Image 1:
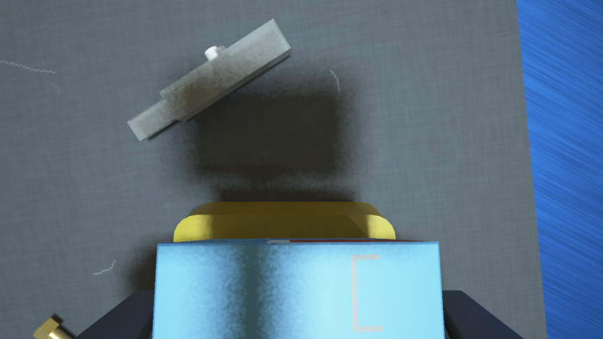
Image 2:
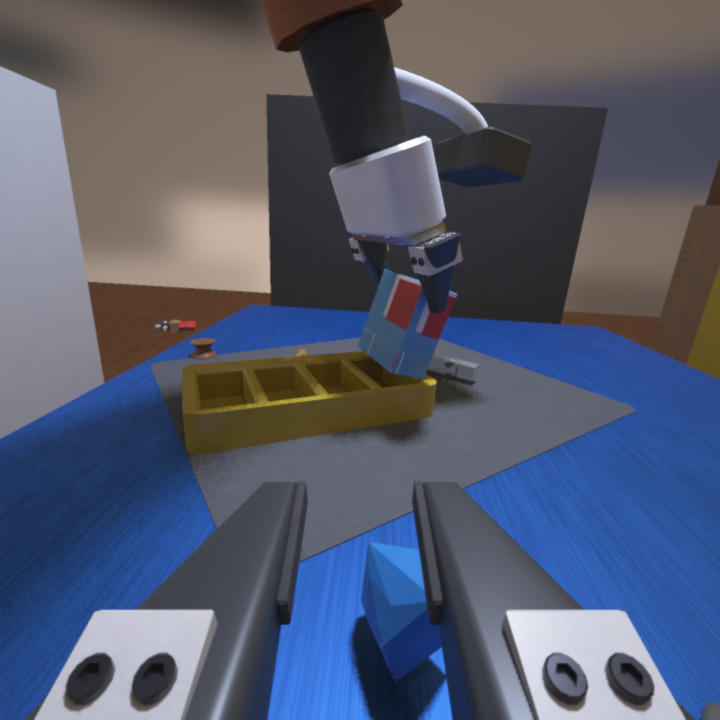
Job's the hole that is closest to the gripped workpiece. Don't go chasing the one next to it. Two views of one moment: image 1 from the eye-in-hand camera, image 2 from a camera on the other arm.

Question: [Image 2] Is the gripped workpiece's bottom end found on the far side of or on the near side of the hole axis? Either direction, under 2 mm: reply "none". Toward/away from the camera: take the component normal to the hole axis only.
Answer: far side
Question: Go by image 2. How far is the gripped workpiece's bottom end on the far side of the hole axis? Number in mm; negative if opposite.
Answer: 3.4
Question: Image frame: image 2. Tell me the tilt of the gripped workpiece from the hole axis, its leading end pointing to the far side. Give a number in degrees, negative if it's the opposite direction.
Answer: -6.1
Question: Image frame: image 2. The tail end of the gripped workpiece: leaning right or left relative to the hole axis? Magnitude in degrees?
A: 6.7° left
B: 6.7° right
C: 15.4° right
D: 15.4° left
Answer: C
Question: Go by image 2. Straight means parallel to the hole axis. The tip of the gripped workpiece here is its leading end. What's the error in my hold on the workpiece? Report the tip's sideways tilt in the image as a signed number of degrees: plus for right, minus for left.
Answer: -15.4°
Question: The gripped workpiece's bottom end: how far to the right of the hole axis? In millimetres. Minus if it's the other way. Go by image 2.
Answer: 3.3
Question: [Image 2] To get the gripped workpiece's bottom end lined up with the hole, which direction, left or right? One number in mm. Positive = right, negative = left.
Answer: -3.3
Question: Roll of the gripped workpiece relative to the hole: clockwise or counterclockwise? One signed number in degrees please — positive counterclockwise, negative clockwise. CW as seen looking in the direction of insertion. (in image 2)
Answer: 0.0
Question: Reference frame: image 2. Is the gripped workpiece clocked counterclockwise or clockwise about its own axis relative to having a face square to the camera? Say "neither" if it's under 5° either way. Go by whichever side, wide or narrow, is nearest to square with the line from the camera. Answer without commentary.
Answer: counterclockwise
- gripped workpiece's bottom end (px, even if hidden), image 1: (293, 276)
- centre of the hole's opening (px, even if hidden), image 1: (297, 282)
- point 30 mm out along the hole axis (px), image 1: (296, 322)
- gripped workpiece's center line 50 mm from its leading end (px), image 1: (297, 300)
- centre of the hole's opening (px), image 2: (383, 369)
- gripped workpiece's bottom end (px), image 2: (388, 362)
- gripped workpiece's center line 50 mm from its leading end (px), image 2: (411, 300)
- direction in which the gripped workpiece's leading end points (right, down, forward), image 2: [-0.32, 0.92, 0.22]
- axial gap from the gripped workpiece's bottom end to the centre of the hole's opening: 5.1 mm
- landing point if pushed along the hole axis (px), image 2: (387, 368)
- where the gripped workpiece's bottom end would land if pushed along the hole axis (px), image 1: (293, 271)
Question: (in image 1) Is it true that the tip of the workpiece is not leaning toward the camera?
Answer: Yes
